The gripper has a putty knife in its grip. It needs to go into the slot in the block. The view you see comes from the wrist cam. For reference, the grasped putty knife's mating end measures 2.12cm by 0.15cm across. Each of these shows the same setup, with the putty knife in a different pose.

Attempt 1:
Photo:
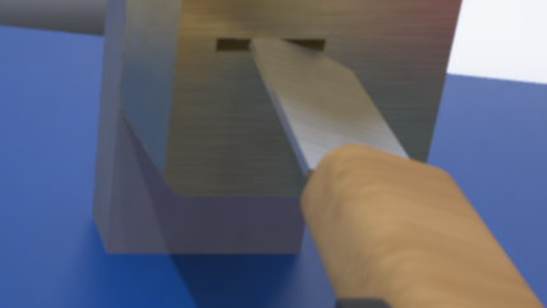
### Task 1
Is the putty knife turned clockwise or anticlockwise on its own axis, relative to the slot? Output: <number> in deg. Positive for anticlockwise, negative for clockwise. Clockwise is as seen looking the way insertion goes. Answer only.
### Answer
-16
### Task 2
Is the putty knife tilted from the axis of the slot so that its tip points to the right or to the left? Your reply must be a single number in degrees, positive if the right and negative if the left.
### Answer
6
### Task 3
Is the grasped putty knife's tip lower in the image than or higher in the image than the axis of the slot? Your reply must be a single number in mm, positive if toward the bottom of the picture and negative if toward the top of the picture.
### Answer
-0.1

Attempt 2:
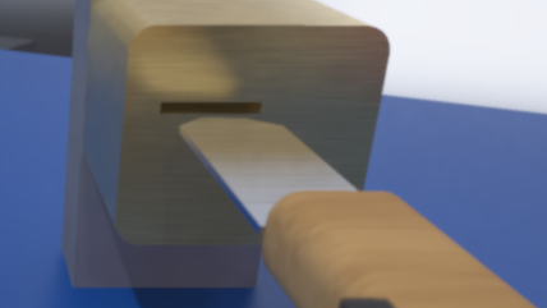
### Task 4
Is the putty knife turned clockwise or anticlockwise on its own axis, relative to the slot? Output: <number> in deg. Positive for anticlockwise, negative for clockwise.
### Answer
0
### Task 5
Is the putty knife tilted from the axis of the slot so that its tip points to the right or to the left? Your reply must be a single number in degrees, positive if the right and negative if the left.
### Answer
0
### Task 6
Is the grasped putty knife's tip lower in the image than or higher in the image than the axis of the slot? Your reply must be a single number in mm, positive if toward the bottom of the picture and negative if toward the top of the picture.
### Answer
0.0

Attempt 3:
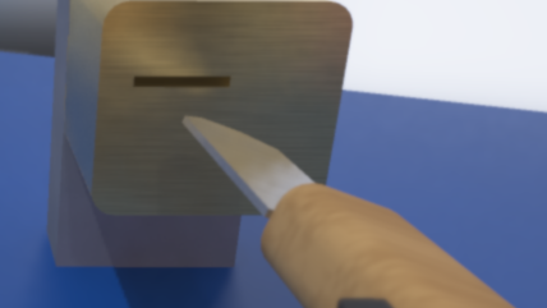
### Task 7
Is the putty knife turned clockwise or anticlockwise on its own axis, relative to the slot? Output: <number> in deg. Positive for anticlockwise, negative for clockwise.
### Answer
-19
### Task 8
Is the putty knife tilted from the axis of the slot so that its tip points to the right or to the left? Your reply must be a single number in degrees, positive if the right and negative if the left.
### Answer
0
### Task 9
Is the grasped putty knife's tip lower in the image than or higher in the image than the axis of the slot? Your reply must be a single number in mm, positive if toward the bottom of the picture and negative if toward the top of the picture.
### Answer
5.0
